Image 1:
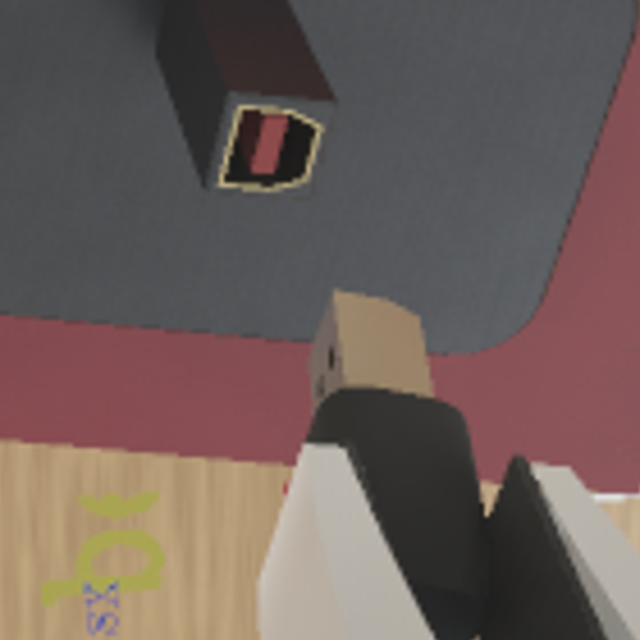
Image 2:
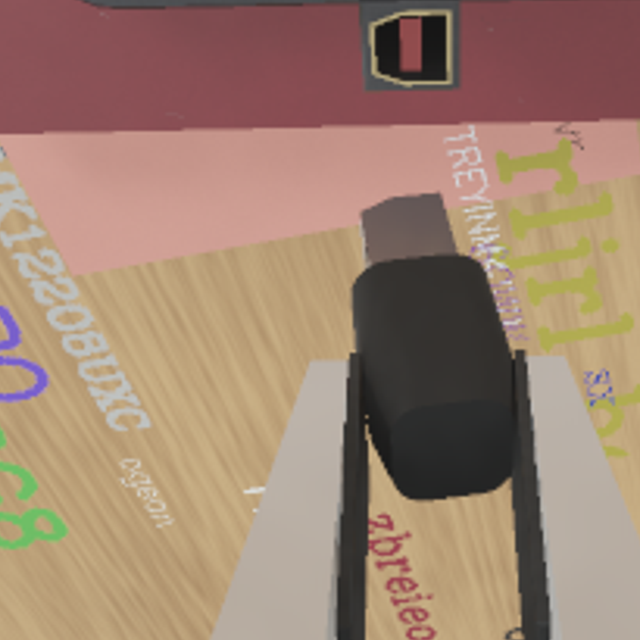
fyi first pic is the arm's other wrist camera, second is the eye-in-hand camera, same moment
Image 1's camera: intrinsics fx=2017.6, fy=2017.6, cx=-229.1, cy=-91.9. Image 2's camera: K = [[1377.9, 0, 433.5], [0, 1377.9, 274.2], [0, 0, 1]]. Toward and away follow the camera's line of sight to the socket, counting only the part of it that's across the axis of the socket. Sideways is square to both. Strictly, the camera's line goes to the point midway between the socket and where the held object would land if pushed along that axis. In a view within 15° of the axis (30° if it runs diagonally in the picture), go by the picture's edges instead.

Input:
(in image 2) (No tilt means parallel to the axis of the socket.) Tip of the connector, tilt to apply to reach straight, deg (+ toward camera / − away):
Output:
8°

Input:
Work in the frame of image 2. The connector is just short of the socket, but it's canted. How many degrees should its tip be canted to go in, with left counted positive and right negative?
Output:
-8°

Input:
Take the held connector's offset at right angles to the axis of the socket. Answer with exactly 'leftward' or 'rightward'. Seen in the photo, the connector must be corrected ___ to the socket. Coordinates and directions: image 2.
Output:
rightward

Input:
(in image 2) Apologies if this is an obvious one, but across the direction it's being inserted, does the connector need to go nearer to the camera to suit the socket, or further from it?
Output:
nearer
